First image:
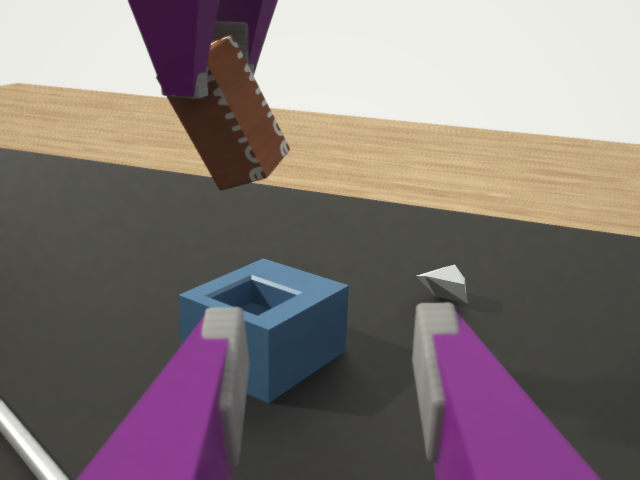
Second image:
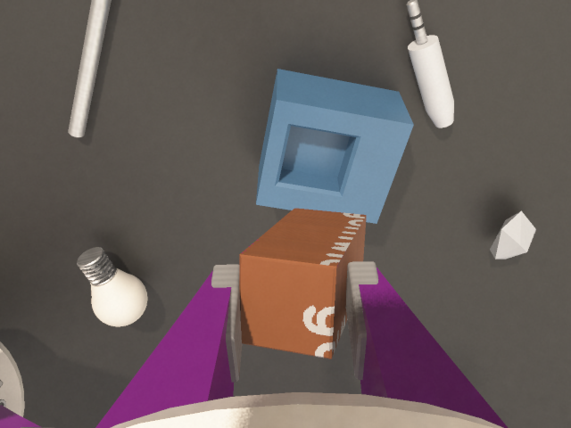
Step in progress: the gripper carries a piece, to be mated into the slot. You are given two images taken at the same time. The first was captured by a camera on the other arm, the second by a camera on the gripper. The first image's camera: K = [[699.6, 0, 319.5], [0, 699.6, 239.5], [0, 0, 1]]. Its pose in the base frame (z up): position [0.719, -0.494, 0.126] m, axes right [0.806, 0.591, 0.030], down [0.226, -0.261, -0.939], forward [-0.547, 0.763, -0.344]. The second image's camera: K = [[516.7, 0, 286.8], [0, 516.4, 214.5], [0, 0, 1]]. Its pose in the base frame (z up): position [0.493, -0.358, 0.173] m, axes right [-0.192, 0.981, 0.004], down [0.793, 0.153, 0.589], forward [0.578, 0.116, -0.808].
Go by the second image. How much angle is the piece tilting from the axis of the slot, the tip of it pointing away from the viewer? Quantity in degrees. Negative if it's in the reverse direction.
24
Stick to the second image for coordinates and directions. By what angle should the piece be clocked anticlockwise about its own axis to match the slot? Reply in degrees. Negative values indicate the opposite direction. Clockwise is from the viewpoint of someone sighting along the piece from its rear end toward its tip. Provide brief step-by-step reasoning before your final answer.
Across its tip, its midline runs from (295, 241) to (362, 249)
Matched to the slot, that would run from (296, 234) to (361, 256)
So it's rolled about 13° anticlockwise
Answer: -13
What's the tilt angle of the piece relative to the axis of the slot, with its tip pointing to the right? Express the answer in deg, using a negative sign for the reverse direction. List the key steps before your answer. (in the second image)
Tip at (328, 245)
30 mm back along its center line: (298, 287)
If it were straight, that would be at (338, 334)
The difference has a component of 33.6 px to the left
At about 4.74 px/mm, that's 33.6 / 4.74 = 7.1 mm
Its rear end leans asin(7.1 / 30) = 14° that way, so its tip points to the right
Answer: 14
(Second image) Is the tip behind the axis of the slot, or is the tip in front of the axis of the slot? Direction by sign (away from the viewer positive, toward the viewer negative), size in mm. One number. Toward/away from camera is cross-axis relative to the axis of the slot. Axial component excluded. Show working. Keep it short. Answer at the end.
The second image: tip at (328, 245), slot at (316, 162)
The first image: tip at (255, 170), slot at (254, 294)
Let g be the gap along the axis, d the offset away from the second image's camera, and s the offset to the right in the second image
s ≈ 1.0 mm
In the second image it looks 21.9 mm out along the axis: 0.51 g + 0.86 d - 0.01 s = 21.9
In the first image it looks 39.3 mm out along the axis: 0.91 g - 0.16 d + 0.38 s = 39.3
Solving: g = 42.8 mm, d = 0.1 mm
Answer: 0.1
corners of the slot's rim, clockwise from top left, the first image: (209, 295), (251, 276), (298, 292), (257, 313)
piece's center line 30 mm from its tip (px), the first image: (210, 86)
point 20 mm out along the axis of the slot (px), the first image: (254, 238)
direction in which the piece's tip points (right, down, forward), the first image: [0.42, 0.81, 0.41]
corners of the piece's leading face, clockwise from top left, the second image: (296, 209), (364, 216), (360, 281), (294, 273)
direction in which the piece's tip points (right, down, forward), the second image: [0.28, -0.24, 0.93]
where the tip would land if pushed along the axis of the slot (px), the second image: (319, 162)
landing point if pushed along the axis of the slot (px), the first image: (256, 292)
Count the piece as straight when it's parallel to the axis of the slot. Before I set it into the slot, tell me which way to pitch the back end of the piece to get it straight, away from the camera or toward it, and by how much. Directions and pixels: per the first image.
Away from the camera by 4°
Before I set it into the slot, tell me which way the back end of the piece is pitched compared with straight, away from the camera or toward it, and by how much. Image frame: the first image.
Toward the camera by 4°
